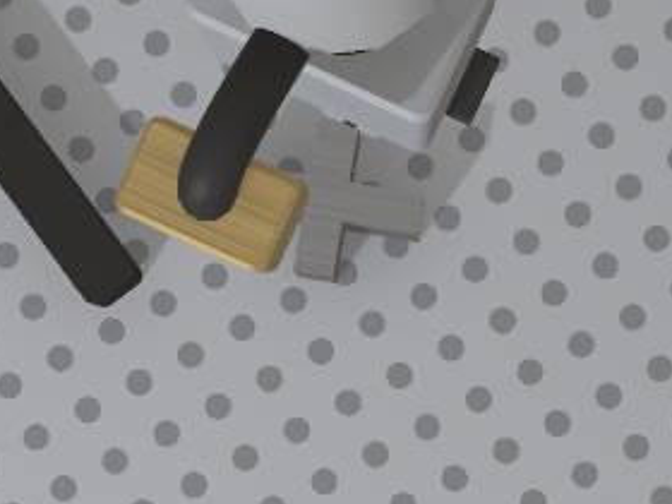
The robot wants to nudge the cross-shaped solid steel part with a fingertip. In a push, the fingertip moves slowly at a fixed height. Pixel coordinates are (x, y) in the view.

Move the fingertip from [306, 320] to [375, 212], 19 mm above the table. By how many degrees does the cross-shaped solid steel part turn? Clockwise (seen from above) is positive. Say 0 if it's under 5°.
-26
